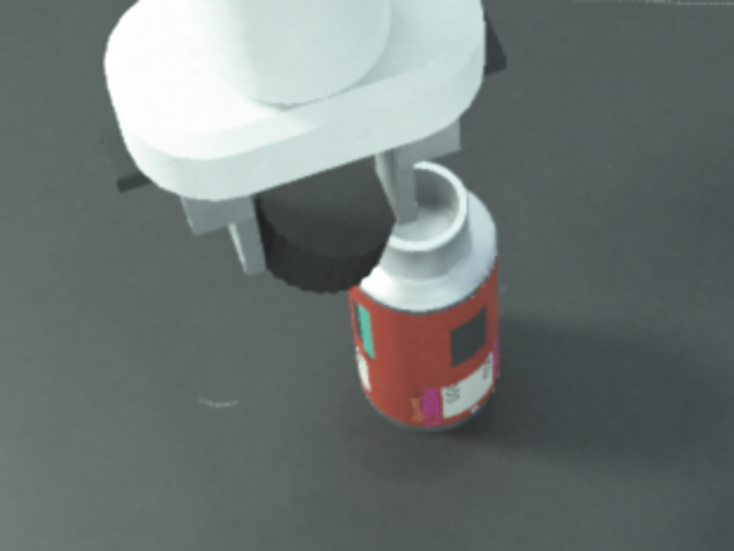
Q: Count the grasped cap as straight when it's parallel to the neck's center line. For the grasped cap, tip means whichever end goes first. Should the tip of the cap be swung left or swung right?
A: It should be swung right.

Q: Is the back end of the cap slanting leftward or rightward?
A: It slants rightward.

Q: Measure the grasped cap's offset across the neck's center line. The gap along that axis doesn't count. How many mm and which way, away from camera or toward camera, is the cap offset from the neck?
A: 28.3 mm toward the camera.

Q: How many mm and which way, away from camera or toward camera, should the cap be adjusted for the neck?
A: 28.3 mm away from the camera.

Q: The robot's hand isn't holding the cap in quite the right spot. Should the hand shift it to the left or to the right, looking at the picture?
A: It should shift it to the right.

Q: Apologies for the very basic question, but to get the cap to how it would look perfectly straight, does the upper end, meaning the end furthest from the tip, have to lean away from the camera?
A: No

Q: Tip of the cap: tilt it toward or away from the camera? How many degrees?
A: Away, 6°
